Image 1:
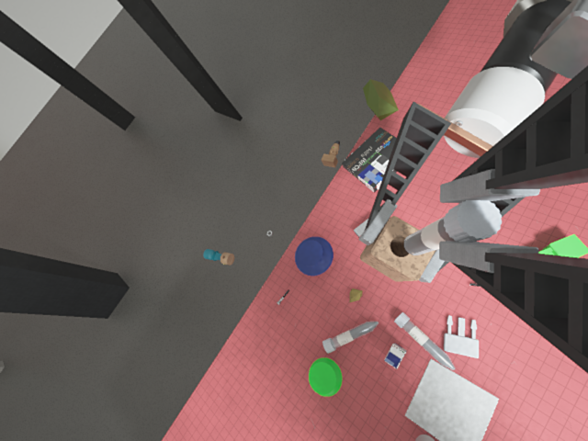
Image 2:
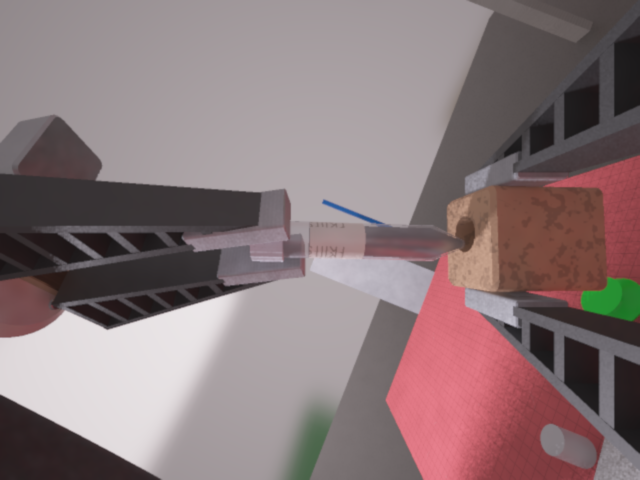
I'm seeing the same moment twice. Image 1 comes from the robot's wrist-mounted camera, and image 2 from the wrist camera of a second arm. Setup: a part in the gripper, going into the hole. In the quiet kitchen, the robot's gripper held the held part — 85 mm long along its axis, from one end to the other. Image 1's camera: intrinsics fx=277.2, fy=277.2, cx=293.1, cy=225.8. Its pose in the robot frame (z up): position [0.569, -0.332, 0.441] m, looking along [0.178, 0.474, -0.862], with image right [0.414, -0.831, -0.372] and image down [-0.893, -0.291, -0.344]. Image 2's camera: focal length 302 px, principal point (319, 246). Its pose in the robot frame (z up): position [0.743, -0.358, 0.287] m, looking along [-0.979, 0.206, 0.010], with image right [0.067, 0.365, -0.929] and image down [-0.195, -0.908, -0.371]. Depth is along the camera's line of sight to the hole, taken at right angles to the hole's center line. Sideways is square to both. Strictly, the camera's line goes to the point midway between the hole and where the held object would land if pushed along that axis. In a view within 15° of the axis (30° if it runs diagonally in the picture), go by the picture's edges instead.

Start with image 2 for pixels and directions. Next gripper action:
Move the part 4.2 mm up in the image and 2.1 mm farther from the camera. Then guide it straight in.
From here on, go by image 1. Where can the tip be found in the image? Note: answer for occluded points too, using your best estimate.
(408, 247)
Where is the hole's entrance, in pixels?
(400, 246)
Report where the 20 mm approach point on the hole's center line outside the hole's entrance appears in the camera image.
(411, 242)
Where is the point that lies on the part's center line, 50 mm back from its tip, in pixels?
(440, 234)
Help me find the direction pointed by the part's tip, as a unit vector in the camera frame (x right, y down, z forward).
[0.05, 0.22, 0.97]
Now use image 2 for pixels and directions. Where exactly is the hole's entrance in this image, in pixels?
(464, 234)
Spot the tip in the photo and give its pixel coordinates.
(462, 244)
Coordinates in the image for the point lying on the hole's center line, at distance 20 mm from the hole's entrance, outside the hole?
(418, 233)
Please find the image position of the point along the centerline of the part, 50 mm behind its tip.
(342, 240)
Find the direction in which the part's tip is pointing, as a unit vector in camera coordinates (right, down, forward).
[1.00, 0.03, 0.07]
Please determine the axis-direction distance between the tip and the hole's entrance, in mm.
2.0 mm
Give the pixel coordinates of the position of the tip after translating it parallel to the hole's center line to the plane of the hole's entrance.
(467, 244)
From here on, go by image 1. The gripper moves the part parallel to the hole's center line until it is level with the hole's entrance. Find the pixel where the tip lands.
(407, 247)
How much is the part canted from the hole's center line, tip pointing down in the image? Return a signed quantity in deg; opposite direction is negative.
+1
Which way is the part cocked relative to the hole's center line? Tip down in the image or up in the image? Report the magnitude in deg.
down, 1 degree
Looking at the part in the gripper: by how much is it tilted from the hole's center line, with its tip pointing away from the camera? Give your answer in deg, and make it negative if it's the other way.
+1
